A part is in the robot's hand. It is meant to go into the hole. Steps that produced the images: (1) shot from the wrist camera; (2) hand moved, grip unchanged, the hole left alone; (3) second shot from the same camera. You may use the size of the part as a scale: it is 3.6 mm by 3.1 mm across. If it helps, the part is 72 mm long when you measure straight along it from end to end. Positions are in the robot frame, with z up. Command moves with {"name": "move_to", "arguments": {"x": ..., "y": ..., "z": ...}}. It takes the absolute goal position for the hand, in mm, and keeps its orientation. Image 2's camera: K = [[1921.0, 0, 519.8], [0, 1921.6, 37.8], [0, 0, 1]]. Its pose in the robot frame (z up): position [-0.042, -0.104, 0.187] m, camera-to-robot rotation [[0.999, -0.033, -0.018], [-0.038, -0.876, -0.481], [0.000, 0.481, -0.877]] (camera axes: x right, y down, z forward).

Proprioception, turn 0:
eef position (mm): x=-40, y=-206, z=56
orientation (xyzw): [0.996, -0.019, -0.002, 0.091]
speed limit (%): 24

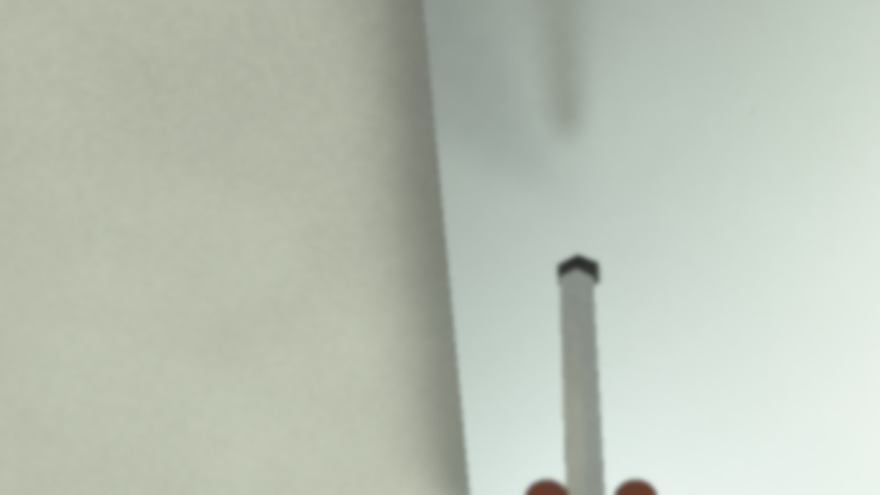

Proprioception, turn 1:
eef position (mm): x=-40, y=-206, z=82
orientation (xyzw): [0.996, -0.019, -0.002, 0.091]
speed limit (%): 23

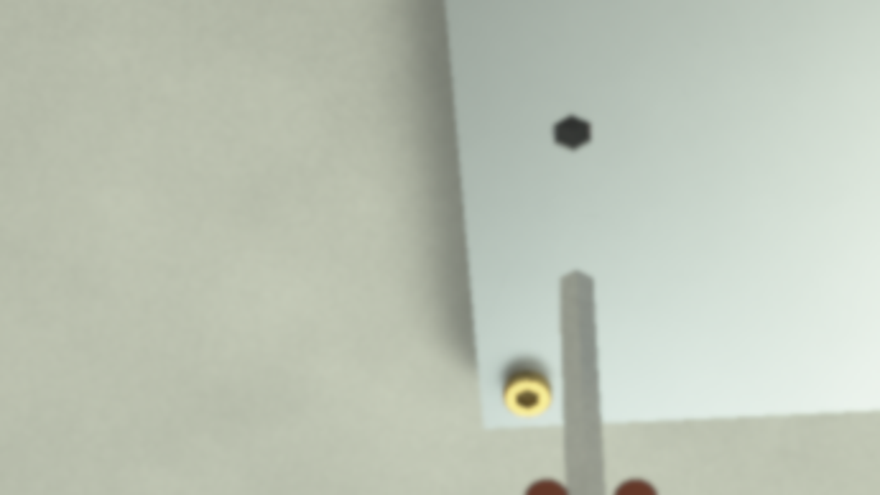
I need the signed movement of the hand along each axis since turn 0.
x=0, y=0, z=26
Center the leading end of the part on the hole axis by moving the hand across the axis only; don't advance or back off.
{"name": "move_to", "arguments": {"x": -40, "y": -211, "z": 82}}
